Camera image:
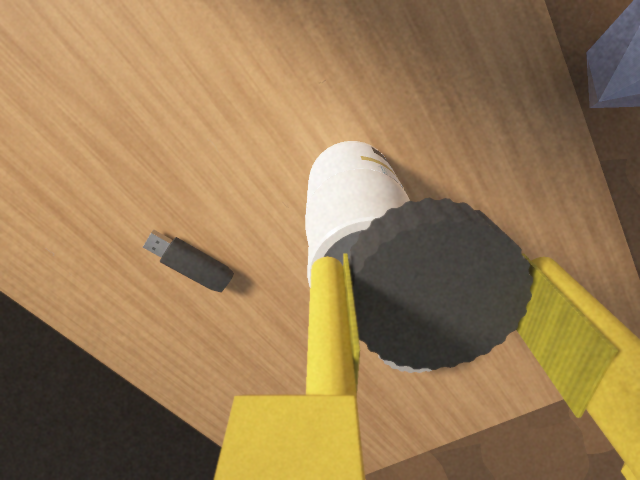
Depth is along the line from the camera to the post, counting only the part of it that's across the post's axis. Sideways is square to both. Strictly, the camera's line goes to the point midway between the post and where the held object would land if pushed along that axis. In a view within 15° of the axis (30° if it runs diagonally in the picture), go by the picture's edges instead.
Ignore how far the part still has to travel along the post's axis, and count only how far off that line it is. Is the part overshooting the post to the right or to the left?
right
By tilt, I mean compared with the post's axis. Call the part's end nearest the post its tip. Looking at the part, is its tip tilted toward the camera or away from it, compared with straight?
away
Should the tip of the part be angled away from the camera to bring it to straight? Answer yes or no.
no
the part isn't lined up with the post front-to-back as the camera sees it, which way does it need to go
back, away from the camera
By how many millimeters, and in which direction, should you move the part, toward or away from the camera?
2.1 mm away from the camera
